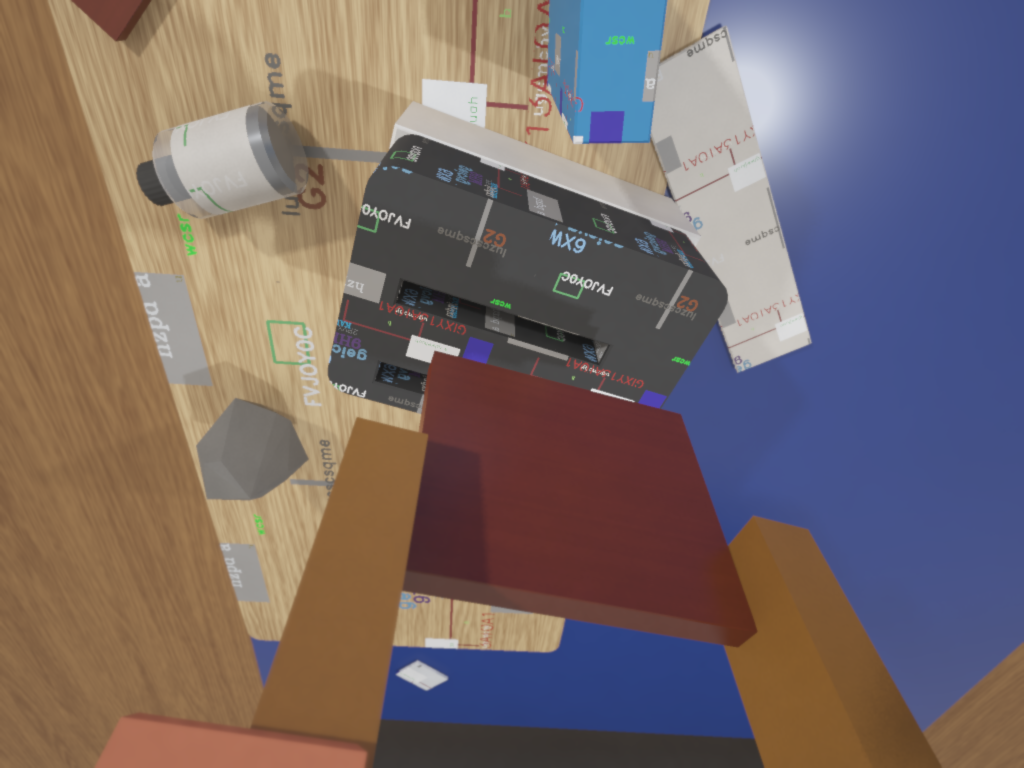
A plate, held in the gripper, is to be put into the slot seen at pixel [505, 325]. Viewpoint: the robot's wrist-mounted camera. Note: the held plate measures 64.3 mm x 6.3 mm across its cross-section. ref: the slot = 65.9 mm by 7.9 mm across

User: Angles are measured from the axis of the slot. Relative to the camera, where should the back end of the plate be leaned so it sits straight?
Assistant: Toward the camera
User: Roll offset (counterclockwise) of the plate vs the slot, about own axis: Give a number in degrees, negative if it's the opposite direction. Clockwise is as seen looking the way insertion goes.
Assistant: +1
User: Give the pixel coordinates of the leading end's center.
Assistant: (558, 392)
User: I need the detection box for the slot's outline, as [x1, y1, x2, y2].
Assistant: [395, 280, 610, 366]
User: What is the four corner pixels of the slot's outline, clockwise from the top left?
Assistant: (401, 280), (610, 346), (599, 366), (395, 304)
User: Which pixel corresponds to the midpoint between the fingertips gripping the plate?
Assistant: (577, 508)
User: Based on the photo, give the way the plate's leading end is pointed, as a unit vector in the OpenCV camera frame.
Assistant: [0.00, -0.64, 0.76]
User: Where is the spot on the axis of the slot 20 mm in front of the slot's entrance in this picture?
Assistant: (505, 361)
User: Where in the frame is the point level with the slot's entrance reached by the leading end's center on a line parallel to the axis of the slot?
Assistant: (548, 320)
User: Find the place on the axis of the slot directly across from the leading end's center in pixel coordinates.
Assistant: (506, 398)
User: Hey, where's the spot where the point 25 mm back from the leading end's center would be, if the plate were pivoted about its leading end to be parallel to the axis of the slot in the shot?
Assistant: (568, 461)
